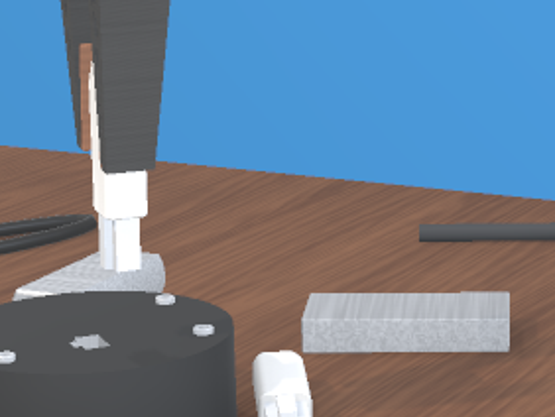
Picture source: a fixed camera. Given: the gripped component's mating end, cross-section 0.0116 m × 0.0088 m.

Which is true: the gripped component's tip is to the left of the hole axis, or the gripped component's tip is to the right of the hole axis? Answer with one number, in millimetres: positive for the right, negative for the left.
9.3
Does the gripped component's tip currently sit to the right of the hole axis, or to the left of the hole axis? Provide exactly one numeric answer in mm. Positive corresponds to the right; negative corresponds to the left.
9.3
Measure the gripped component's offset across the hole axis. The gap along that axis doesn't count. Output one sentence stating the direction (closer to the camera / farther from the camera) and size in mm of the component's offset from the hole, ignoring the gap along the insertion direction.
The component is 2.9 mm closer to the camera.
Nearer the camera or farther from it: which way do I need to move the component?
Farther from it.
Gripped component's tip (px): (122, 265)
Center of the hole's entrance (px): (91, 341)
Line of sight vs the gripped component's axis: 73.1°
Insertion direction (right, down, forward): [0.00, 0.97, 0.25]
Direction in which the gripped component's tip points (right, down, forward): [-0.01, 0.96, 0.28]
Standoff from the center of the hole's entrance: 21.9 mm
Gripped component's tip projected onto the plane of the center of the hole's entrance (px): (126, 343)
